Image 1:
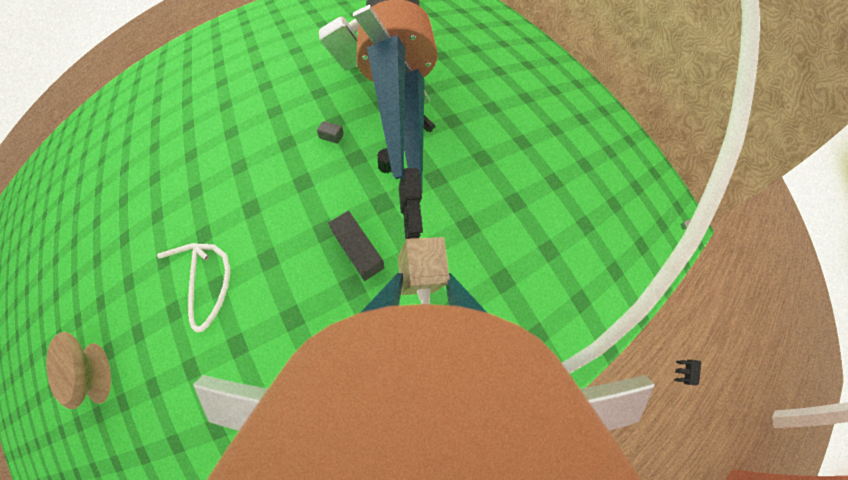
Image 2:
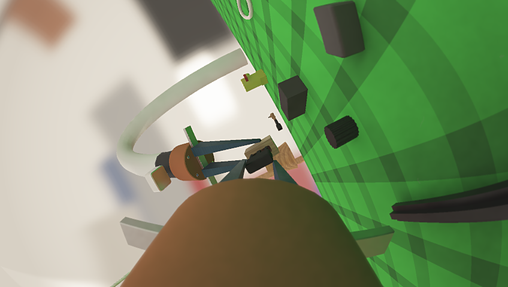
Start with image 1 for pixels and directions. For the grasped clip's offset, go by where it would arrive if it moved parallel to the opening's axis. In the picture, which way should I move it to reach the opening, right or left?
right
